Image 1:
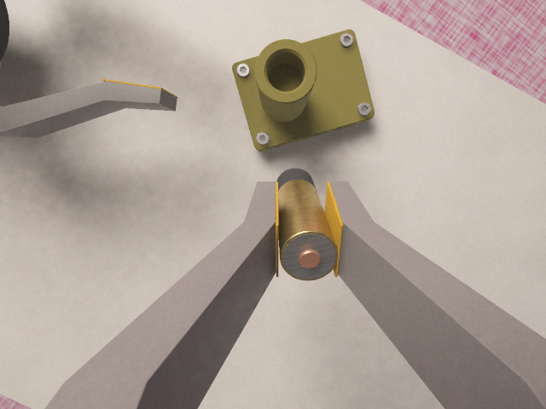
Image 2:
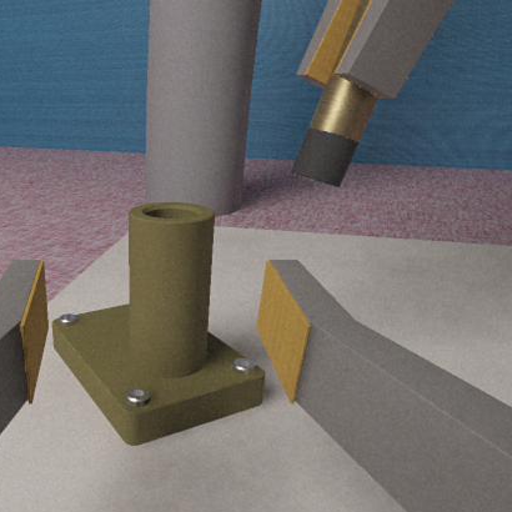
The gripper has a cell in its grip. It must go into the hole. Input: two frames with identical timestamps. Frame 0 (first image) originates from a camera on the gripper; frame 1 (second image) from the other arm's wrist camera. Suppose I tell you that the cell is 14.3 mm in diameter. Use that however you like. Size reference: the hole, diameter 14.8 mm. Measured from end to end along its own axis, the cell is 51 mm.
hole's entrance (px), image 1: (285, 71)
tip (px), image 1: (294, 185)
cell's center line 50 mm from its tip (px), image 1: (309, 257)
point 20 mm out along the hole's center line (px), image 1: (287, 52)
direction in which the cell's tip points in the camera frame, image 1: [-0.02, -0.40, 0.91]
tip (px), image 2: (314, 180)
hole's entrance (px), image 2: (171, 211)
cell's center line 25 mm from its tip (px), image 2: (351, 92)
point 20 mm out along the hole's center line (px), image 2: (173, 136)
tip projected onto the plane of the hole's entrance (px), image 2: (311, 201)
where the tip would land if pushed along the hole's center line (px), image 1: (293, 185)
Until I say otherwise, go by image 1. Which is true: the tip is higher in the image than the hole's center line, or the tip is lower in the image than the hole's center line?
lower
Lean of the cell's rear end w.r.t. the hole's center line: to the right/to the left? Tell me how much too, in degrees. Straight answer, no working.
right, 1°
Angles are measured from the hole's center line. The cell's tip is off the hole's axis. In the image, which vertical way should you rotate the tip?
Down
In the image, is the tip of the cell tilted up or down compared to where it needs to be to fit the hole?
up
